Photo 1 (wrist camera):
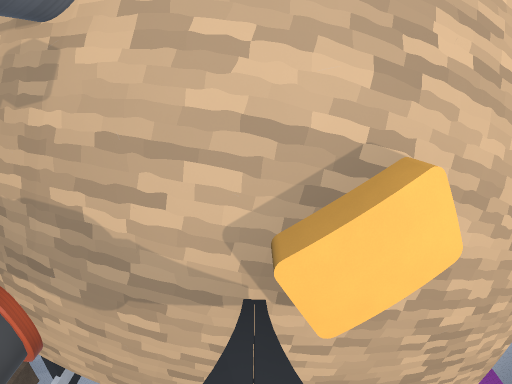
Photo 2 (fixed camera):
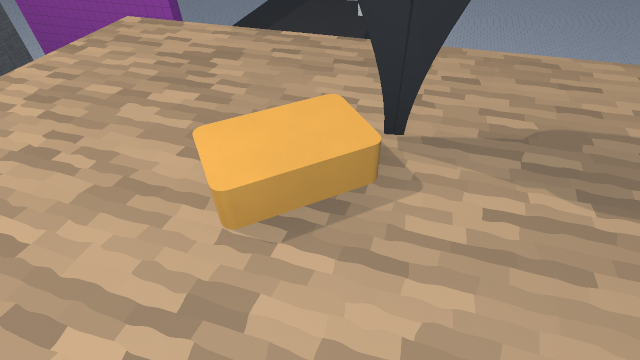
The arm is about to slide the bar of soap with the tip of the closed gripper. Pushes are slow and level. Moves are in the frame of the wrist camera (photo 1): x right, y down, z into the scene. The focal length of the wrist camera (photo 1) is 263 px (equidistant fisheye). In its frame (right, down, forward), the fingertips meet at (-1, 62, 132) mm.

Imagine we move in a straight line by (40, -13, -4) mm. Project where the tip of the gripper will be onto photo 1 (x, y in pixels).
(329, 285)

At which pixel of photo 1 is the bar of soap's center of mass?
(373, 250)

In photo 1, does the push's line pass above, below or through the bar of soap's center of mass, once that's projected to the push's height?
Below it

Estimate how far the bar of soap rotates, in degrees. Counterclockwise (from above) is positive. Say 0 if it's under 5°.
7

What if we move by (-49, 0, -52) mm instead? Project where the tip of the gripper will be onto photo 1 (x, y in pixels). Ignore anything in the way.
(127, 352)
